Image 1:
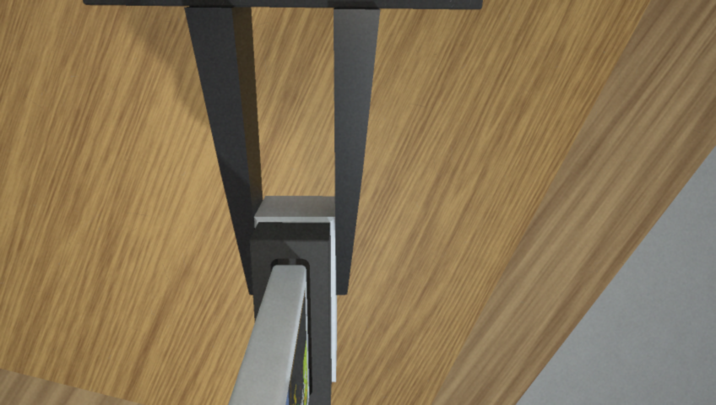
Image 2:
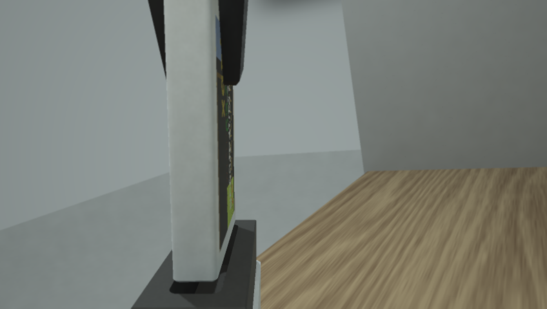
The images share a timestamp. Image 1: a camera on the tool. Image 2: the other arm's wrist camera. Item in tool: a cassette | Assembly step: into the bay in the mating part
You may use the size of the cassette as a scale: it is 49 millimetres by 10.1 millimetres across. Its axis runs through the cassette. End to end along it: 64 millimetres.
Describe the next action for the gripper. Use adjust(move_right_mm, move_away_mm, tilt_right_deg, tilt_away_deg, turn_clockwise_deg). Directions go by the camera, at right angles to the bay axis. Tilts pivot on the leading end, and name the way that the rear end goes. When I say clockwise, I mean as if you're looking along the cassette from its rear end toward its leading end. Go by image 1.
adjust(0.0, 0.0, 0, 0, 0)
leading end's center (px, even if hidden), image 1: (291, 334)
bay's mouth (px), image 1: (292, 331)
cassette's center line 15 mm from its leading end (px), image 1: (286, 363)
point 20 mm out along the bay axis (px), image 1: (285, 370)
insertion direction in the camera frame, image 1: [-0.02, -0.31, 0.95]
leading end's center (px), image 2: (211, 244)
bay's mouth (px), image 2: (211, 251)
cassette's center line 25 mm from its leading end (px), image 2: (209, 158)
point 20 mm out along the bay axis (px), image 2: (209, 183)
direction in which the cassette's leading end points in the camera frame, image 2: [0.00, 0.99, 0.12]
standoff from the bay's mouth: 2.0 mm
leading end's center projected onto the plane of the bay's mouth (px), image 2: (211, 251)
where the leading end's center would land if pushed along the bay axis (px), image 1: (292, 331)
